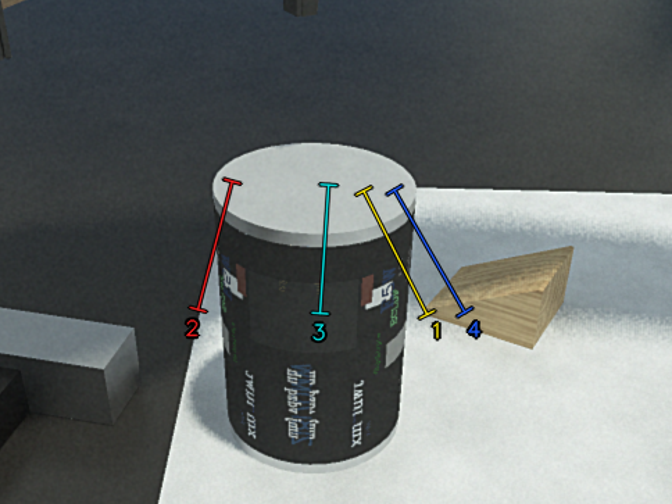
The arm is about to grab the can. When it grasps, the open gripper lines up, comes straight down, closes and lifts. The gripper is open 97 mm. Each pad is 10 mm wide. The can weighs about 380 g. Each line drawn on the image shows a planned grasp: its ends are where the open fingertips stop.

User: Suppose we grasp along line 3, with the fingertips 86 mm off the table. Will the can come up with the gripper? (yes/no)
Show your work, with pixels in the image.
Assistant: Open fingertips: (328, 184) and (320, 313)
Way in: clear.
The fingers overlap it by 24 mm from their tips.
Width at the pads: 73 mm
Once gripped, the pads press on it head-on.
Weight: about 380 g
Center of mass: (314, 309), 4 mm horizontally from the middle of where it's gripped
The pads can hold that.
Answer: yes
